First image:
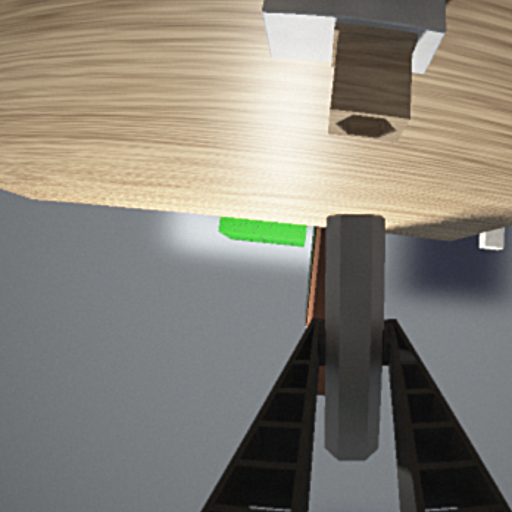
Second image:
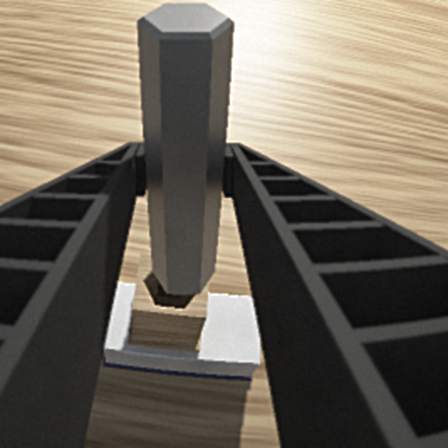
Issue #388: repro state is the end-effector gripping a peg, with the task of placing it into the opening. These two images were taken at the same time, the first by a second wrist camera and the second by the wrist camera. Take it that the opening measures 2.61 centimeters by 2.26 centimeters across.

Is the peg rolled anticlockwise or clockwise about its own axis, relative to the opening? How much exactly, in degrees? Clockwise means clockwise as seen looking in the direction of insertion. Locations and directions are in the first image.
anticlockwise, 4 degrees

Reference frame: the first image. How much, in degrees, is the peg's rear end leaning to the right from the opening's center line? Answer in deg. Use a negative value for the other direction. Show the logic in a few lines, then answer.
Tip at x=355, y=214
50 mm back along its center line: x=354, y=345
If it were straight, that would be at x=342, y=348
The difference has a component of 11.3 px to the right
At about 2.64 px/mm, that's 11.3 / 2.64 = 4.3 mm
Its rear end leans asin(4.3 / 50) = 5° that way, so its tip points to the left
Answer: 5

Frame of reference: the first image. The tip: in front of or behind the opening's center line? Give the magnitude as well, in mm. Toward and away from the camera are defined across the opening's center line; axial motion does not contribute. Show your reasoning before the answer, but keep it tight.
The first image: tip at x=355, y=214, opening at x=366, y=126
The second image: tip at x=183, y=273, opening at x=172, y=285
Let g be the gap along the axis, d the offset away from the first image's camera, and s the offset to the right in the first image
s ≈ -1.1 mm
In the first image it looks 32.9 mm out along the axis: 0.93 g + 0.38 d = 32.9
In the second image it looks 4.8 mm out along the axis: 0.46 g + 0.88 d - 0.12 s = 4.8
Solving: g = 42.2 mm, d = -16.8 mm
Answer: in front, 16.8 mm

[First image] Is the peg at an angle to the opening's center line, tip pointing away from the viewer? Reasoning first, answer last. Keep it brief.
If it were straight, the peg would be seen about 80° from end-on
It's seen about 87° from end-on
Its rear end leans 87 - 80 = 7° away from the viewer, so its tip points toward the viewer
Answer: no
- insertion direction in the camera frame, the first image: [0.10, -0.99, 0.08]
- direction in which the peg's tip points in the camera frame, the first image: [0.01, -1.00, -0.04]
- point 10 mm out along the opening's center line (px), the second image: x=174, y=274
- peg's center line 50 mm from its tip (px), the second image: x=184, y=170
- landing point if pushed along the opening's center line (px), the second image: x=174, y=318
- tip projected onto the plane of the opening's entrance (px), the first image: x=364, y=111
